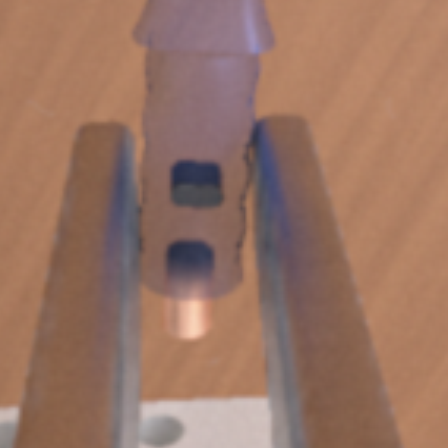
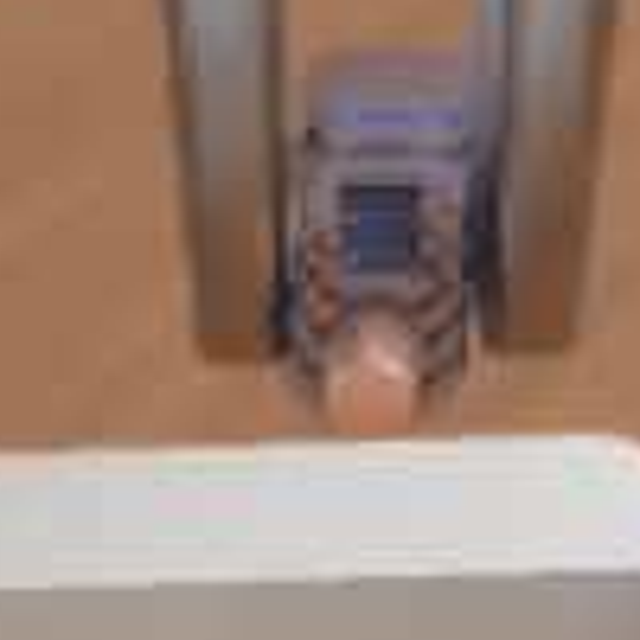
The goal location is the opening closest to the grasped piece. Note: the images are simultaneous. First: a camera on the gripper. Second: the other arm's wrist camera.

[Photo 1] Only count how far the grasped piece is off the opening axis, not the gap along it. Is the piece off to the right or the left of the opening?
It's off to the right.
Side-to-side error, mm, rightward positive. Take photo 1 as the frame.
4.0 mm
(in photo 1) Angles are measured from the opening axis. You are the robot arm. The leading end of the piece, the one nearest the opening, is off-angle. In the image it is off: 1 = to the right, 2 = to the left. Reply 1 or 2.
2
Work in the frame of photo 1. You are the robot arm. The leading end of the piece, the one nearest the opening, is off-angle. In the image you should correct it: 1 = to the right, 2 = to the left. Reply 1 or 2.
1
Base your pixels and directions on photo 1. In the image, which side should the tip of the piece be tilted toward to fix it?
Right
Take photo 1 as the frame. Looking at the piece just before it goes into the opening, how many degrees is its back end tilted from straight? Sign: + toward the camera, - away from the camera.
-3°
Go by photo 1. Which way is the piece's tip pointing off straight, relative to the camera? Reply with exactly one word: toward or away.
toward
